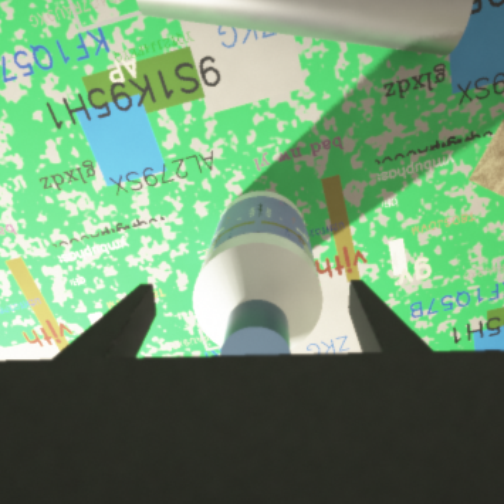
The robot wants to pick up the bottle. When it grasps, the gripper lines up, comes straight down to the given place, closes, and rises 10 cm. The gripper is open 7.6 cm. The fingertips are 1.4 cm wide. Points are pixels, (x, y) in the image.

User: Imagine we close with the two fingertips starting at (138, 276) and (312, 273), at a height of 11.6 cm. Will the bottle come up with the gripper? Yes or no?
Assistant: No
